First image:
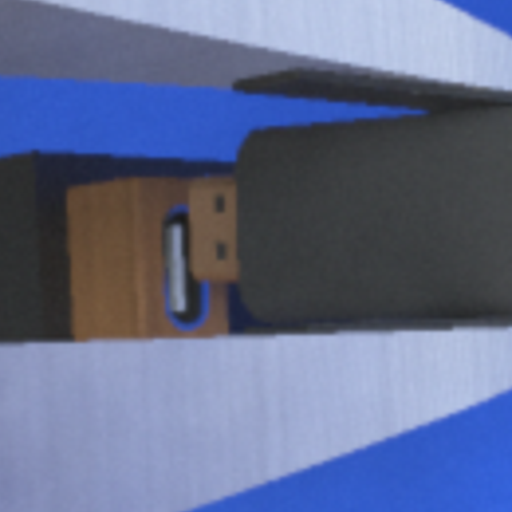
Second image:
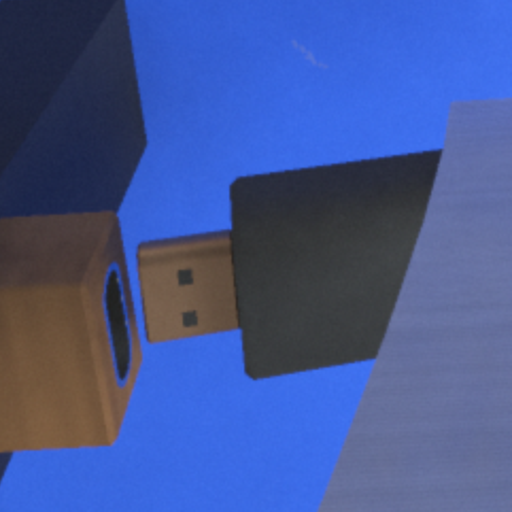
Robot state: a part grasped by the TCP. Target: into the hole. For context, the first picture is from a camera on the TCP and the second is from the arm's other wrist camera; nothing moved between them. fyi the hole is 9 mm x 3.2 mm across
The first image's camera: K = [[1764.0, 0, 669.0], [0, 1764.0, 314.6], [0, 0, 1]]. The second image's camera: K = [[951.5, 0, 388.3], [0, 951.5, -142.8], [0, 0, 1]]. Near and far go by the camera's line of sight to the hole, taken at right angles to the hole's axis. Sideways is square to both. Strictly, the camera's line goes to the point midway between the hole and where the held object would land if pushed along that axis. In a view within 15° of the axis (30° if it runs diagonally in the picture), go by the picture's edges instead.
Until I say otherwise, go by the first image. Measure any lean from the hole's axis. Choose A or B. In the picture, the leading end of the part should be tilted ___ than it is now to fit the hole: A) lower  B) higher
A
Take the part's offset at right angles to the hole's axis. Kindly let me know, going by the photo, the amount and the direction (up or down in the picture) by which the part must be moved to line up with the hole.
Down, 3 mm
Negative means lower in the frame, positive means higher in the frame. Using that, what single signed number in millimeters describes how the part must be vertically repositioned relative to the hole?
-3 mm
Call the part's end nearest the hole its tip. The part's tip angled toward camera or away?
toward
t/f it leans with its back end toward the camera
false
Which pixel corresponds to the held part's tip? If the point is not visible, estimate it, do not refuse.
[199, 229]
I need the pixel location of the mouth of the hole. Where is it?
[184, 267]
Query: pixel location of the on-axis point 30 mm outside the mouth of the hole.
[452, 239]
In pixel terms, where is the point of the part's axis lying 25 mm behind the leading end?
[463, 215]
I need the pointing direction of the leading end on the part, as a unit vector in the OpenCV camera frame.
[-0.89, 0.02, 0.46]
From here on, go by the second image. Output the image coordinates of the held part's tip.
[142, 293]
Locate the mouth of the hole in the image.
[117, 325]
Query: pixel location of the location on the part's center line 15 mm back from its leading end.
[342, 262]
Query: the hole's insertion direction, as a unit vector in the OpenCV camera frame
[-1.00, 0.07, 0.02]
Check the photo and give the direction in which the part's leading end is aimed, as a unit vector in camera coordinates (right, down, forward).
[-0.98, 0.08, -0.17]
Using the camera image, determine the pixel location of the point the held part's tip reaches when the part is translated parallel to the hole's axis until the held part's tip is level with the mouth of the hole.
[111, 295]
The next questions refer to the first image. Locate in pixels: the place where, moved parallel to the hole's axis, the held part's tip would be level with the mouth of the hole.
[180, 231]
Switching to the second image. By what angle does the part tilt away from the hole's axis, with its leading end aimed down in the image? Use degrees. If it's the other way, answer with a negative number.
5
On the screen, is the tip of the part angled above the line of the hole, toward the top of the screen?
No
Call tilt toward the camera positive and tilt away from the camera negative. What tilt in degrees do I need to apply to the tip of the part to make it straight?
-9°
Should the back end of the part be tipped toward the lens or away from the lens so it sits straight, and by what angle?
Toward the lens, 9°
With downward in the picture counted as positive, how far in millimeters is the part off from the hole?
-2 mm
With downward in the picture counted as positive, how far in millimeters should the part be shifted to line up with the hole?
+2 mm
